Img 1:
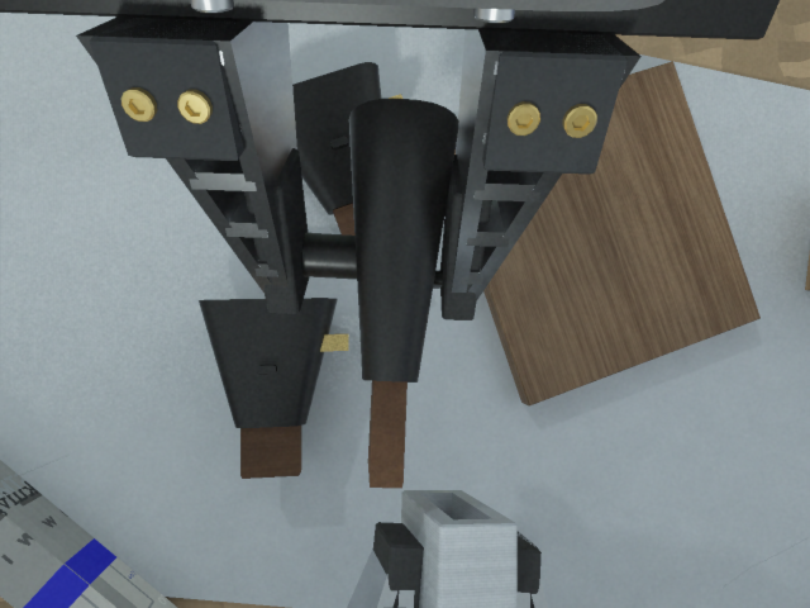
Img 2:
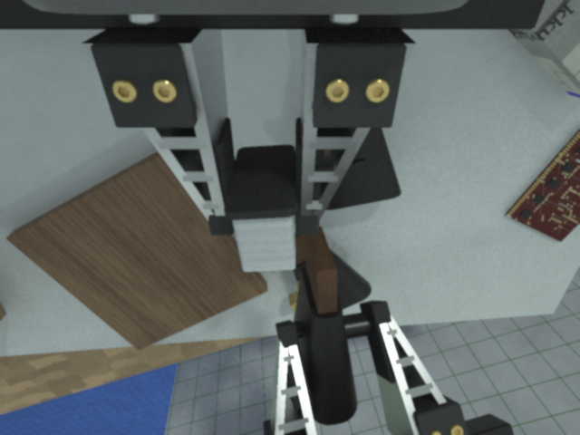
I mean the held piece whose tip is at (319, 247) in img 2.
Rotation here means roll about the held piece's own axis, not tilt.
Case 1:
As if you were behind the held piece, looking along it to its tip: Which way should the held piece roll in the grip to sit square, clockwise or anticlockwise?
clockwise

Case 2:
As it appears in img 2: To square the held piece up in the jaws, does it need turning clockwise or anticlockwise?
anticlockwise

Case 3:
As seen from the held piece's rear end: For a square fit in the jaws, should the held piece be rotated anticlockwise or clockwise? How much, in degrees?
clockwise, 5 deg

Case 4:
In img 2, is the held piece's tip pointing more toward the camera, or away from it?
toward

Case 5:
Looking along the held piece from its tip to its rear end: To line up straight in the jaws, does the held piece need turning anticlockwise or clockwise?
anticlockwise
